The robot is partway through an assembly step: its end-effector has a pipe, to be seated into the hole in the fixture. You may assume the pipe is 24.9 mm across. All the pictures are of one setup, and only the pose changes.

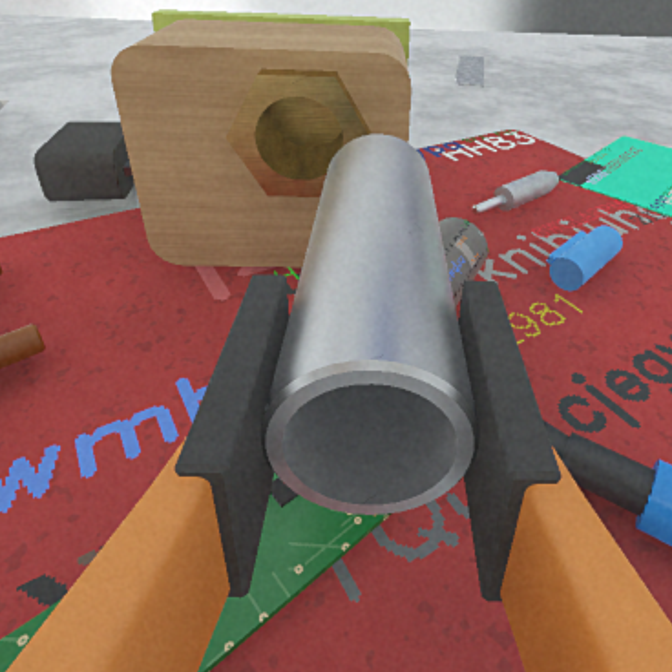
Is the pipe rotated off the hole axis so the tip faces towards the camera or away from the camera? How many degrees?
2° away

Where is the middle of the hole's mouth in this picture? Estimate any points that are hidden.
[299, 140]

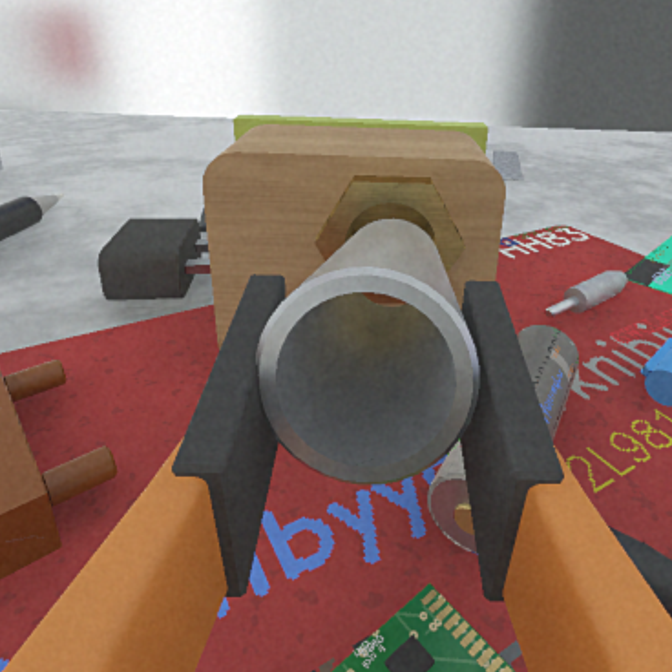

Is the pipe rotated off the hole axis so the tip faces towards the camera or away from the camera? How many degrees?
16° away

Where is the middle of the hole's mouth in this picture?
[390, 246]
